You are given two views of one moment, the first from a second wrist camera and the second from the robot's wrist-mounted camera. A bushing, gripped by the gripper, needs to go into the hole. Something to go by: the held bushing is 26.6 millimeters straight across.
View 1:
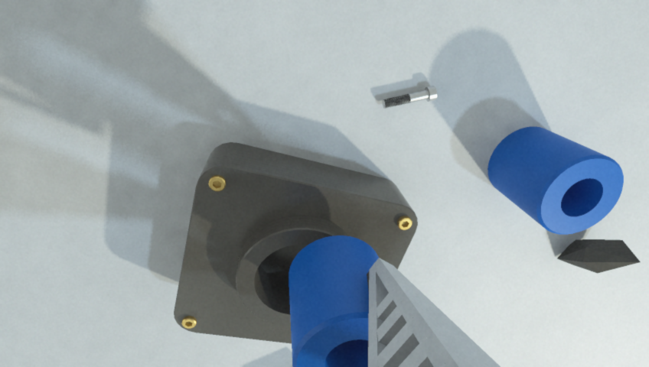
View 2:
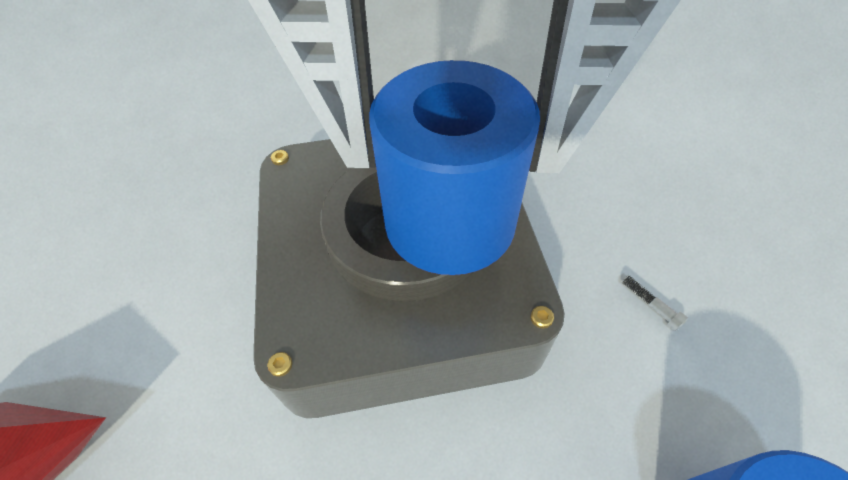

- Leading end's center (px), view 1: (335,274)
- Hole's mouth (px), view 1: (299,281)
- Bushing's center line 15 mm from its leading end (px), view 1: (344,314)
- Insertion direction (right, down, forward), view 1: [-0.12, -0.43, 0.89]
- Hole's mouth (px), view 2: (405,209)
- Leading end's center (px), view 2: (450,219)
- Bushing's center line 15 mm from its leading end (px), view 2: (452,167)
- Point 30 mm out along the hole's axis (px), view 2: (395,97)
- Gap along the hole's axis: 4.5 mm
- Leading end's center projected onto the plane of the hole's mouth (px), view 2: (449,232)
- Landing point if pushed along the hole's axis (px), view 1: (333,264)

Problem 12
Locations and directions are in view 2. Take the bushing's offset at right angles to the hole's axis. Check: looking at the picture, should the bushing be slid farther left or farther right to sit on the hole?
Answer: Farther left

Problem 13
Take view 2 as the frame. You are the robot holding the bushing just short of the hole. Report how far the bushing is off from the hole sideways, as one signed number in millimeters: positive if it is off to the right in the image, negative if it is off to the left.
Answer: +9.4 mm

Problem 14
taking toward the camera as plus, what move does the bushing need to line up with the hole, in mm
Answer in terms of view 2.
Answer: -6.6 mm

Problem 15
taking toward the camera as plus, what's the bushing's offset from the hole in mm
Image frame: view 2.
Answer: +6.6 mm

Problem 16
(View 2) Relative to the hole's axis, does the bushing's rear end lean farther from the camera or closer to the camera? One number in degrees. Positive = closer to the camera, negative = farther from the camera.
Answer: 0

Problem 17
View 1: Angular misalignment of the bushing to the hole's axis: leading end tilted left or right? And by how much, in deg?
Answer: 0 degrees
